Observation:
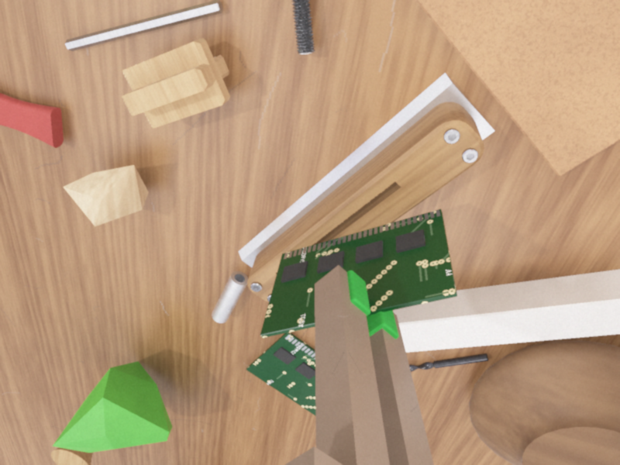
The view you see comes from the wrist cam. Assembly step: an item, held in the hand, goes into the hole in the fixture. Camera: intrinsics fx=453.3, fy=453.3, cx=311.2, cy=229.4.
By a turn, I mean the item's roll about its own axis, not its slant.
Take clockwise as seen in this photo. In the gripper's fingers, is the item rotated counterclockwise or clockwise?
clockwise
